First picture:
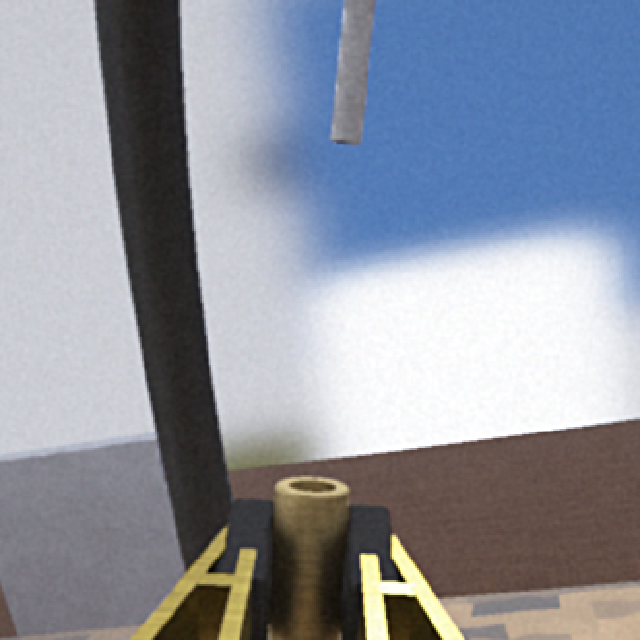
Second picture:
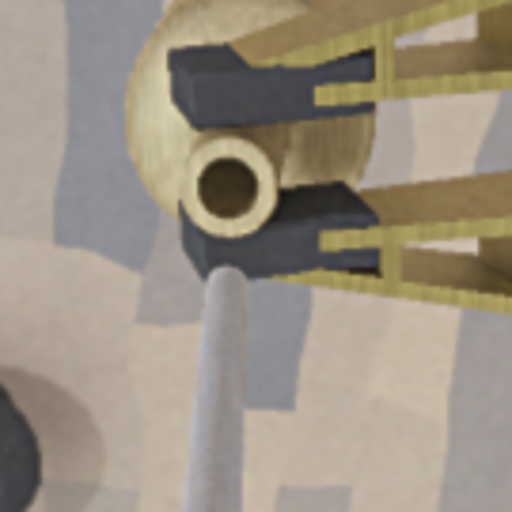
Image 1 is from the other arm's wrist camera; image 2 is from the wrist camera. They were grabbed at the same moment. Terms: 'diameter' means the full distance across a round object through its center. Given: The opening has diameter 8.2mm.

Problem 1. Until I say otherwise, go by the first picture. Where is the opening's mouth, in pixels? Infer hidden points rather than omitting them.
(312, 485)

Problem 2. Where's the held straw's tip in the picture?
(345, 142)

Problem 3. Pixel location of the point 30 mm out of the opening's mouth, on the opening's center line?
(322, 306)

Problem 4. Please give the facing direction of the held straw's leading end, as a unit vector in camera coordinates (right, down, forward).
[-0.11, 0.95, 0.28]

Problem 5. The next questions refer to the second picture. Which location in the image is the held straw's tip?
(227, 287)

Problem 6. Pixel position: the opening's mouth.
(228, 188)

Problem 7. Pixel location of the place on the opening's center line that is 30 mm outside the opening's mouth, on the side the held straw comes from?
(208, 248)

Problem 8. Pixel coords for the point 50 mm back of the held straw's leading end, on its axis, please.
(218, 421)

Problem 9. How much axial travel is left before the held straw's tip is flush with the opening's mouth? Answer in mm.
54.1 mm

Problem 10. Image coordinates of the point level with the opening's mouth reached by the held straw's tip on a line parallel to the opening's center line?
(259, 171)

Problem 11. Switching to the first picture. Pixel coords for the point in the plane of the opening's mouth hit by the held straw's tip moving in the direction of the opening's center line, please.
(324, 492)

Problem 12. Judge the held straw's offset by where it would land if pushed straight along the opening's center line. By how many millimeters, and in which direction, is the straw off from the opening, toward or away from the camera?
4.2 mm toward the camera

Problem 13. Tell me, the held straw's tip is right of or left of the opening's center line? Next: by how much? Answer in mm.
Right, 2.0 mm

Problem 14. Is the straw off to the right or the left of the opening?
It's off to the right.

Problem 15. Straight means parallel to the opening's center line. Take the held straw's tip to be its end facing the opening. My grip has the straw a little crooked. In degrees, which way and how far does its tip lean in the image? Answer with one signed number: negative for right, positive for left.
3°

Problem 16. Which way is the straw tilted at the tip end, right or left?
Left

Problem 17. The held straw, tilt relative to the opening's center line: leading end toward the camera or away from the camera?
Away

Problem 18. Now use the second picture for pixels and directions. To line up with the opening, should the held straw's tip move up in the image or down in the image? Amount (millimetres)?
Down, 2.3 mm

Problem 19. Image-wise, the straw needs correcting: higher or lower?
Lower

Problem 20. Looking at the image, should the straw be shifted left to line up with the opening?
Yes

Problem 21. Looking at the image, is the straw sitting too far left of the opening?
No
